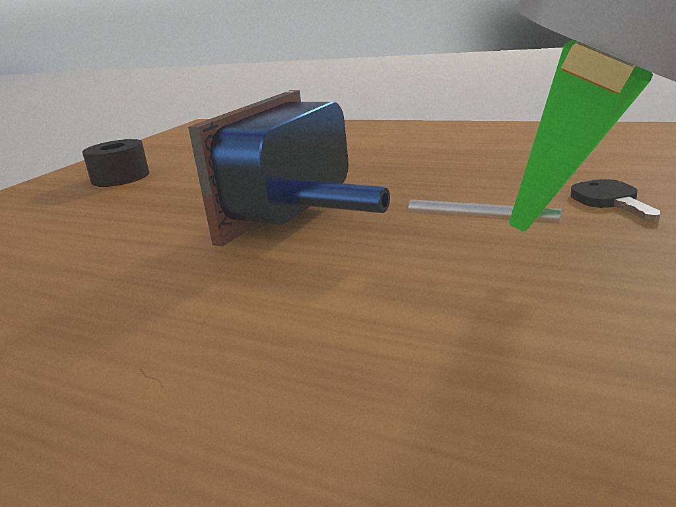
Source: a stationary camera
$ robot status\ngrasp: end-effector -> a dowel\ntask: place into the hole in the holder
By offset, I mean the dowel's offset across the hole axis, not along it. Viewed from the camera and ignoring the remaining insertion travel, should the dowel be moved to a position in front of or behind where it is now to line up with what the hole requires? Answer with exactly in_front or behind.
in_front
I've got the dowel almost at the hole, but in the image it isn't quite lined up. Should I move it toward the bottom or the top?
top
